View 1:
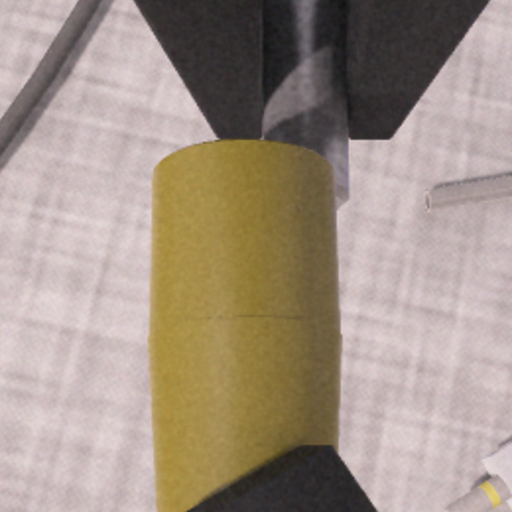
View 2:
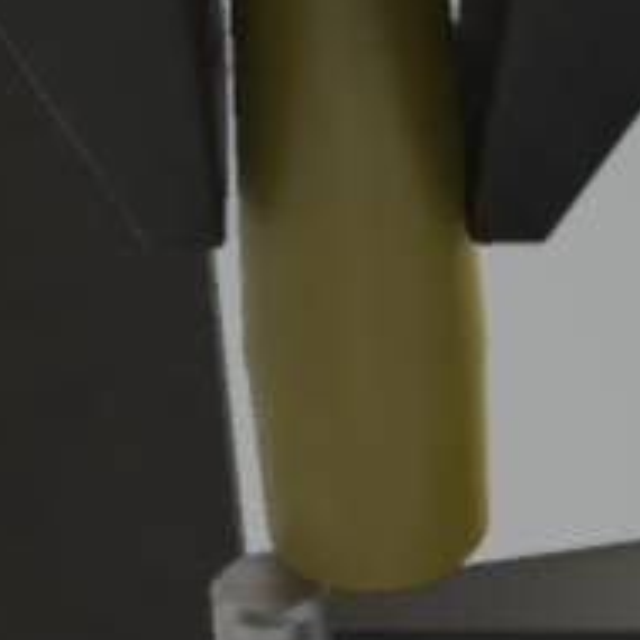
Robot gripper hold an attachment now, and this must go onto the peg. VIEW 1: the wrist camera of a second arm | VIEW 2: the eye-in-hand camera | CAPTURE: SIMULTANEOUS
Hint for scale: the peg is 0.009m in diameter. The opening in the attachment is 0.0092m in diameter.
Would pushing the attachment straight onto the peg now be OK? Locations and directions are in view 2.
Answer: No. Swing the attachment's rear end 2 degrees right, pivoting on its leading end. Shift the attachment 8.3 mm left and 6.1 mm closer to the camera. Then slide it straight on.
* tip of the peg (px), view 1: (306, 204)
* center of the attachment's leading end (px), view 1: (244, 175)
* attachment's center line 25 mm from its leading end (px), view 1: (246, 442)
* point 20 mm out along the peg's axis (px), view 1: (308, 396)
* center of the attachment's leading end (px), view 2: (378, 520)
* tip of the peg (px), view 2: (270, 580)
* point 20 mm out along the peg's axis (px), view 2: (253, 348)
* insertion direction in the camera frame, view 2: [0.04, 0.82, 0.57]
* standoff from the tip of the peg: 0.5 mm
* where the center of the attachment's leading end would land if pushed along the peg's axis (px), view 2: (378, 526)
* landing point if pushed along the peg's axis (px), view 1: (244, 170)
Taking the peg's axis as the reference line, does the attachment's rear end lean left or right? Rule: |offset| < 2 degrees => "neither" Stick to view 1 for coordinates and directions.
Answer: neither
